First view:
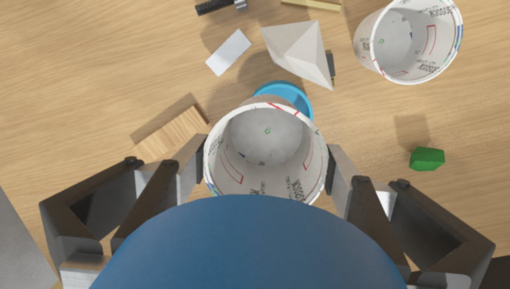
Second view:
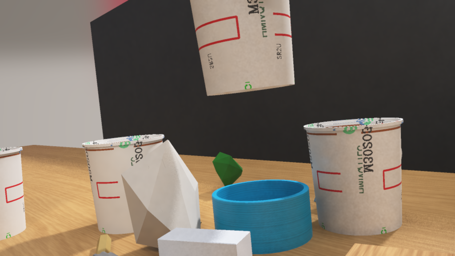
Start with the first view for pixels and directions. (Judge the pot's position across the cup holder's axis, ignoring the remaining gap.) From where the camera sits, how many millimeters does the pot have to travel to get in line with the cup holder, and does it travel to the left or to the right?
9.9 mm, to the right

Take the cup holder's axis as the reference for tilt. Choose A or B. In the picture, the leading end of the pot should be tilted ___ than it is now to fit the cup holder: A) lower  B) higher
B

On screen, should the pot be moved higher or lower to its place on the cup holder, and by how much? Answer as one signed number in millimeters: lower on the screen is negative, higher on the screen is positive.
-5.2 mm
